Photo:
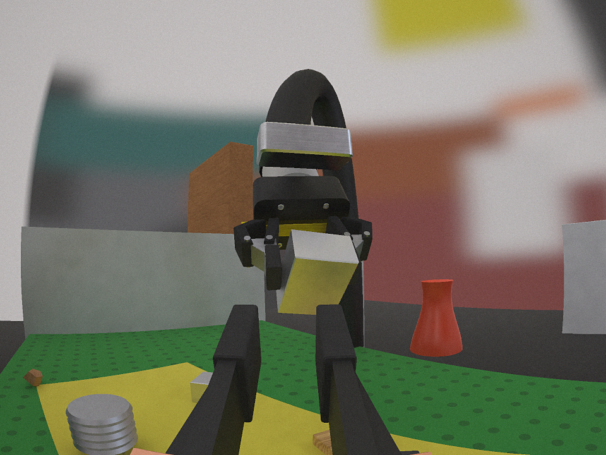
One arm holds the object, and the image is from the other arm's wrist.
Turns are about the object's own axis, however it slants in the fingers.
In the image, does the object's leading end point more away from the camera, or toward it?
Toward
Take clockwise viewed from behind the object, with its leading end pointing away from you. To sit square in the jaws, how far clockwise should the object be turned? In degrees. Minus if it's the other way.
9
